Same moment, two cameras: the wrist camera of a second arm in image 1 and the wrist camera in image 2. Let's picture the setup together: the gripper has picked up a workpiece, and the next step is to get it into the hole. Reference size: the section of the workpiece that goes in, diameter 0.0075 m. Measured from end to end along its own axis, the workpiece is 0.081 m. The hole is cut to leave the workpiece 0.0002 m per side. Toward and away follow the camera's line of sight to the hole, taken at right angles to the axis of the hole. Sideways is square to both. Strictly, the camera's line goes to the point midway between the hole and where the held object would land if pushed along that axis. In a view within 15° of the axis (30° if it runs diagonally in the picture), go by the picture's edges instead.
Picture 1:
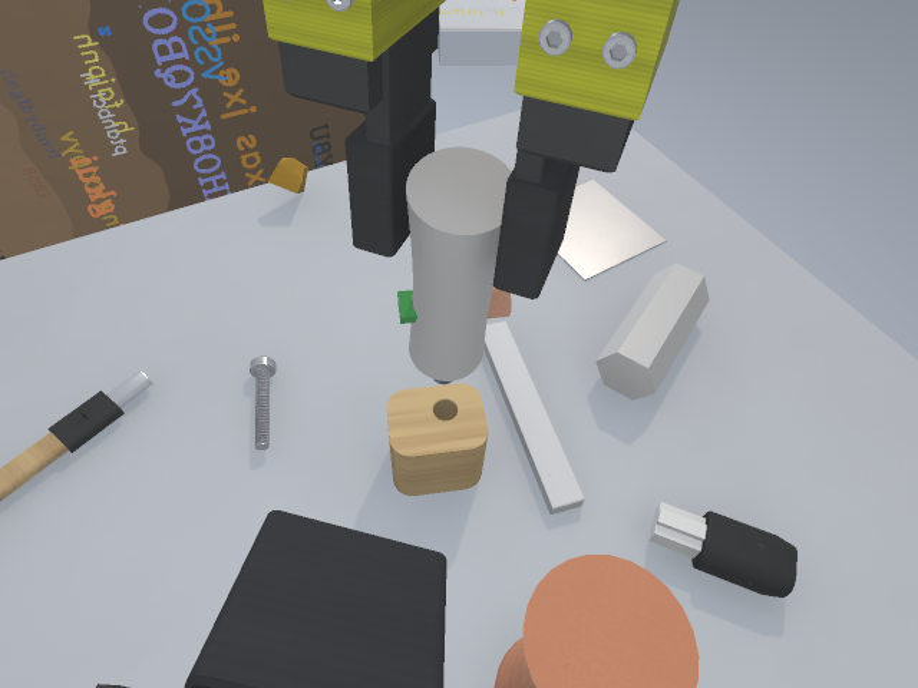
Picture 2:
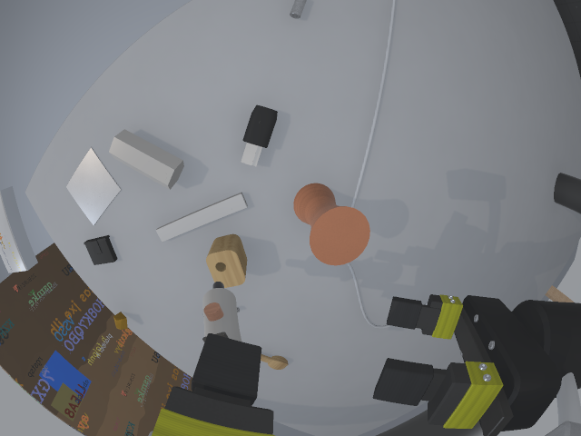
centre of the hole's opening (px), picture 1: (445, 409)
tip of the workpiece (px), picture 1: (443, 373)
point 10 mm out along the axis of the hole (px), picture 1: (446, 392)
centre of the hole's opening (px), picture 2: (220, 267)
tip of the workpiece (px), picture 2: (218, 285)
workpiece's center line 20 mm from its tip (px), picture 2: (219, 304)
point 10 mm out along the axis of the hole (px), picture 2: (218, 274)
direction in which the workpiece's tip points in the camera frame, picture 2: [-0.28, -0.30, 0.91]
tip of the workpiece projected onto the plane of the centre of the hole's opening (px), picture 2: (222, 268)
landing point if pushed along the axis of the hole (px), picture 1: (442, 413)
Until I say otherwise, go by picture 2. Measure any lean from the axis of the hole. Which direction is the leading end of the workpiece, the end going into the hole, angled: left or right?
left
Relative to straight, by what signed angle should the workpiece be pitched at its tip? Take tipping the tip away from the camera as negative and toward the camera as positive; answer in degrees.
+5°
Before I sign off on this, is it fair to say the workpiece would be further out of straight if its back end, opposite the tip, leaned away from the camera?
No
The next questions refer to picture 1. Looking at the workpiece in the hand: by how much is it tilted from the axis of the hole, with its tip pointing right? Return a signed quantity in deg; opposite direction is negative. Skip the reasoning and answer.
-1
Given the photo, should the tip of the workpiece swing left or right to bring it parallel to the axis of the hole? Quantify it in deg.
1° right
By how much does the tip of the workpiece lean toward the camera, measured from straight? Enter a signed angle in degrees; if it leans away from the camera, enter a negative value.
-11°
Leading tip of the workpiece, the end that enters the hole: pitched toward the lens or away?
Away
